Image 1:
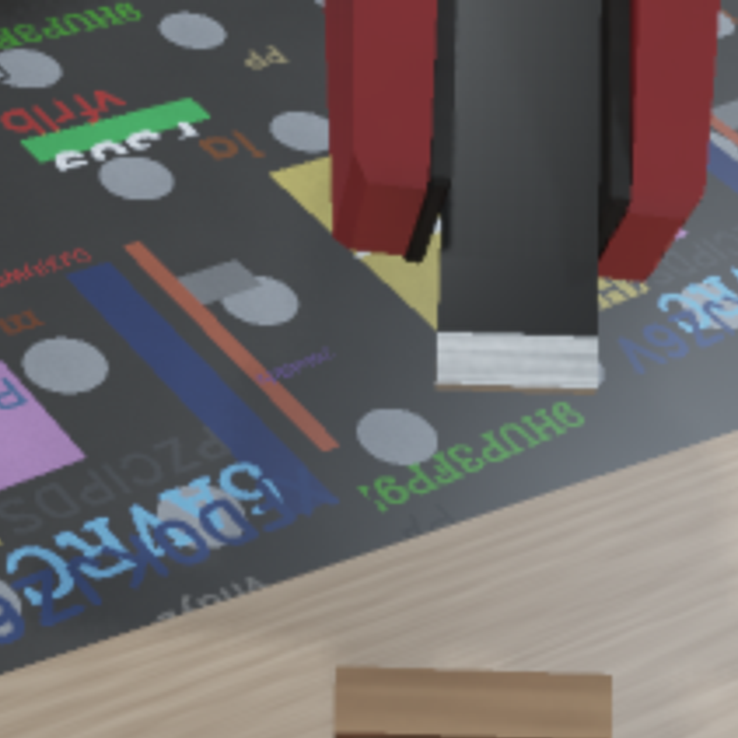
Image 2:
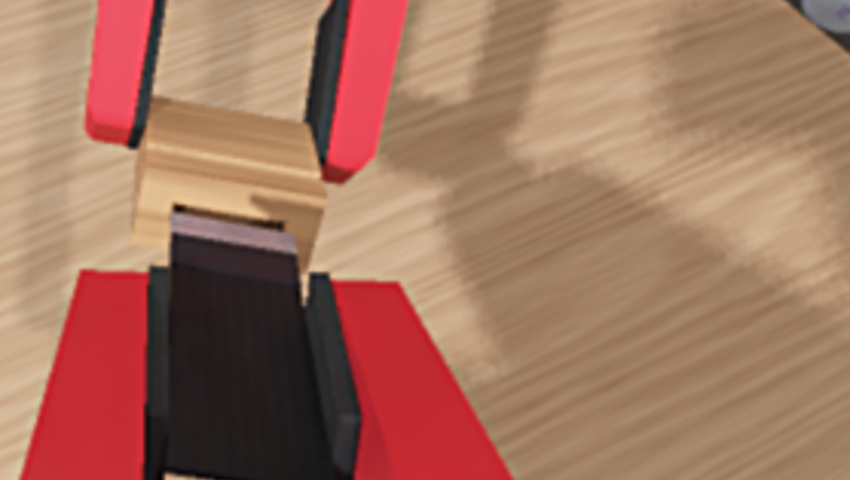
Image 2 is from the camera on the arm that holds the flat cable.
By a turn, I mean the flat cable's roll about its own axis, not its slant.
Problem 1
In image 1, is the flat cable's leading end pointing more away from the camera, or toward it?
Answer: Toward
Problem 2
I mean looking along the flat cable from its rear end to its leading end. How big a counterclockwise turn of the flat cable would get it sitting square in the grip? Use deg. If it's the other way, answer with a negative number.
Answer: 8
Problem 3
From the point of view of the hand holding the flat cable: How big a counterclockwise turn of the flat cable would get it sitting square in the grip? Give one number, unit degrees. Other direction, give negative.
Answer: 8
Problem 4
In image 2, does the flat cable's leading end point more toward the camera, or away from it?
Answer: Away
